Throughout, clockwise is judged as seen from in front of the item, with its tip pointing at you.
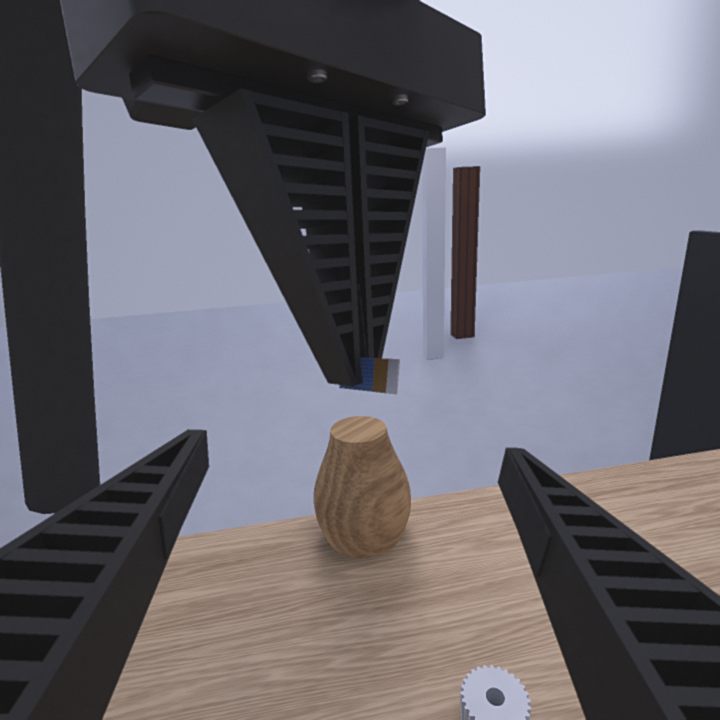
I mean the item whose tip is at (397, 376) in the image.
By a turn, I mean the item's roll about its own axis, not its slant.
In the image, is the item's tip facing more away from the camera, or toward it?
toward

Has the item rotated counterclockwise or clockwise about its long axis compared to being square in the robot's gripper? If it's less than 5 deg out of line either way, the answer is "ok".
clockwise
